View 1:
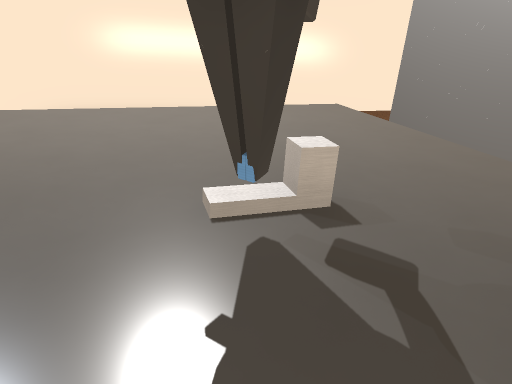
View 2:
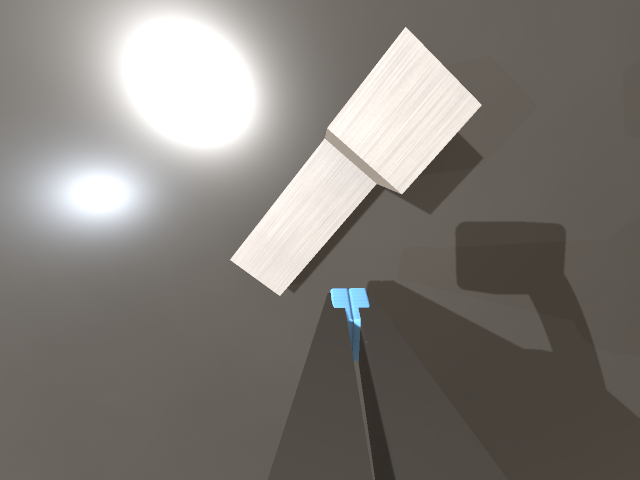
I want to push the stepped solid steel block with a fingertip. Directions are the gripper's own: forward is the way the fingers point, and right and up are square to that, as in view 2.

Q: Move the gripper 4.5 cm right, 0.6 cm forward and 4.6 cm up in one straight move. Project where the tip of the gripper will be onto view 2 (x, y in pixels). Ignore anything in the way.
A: [479, 185]

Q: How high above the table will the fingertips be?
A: 4.0 cm

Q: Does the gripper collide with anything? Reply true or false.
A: false
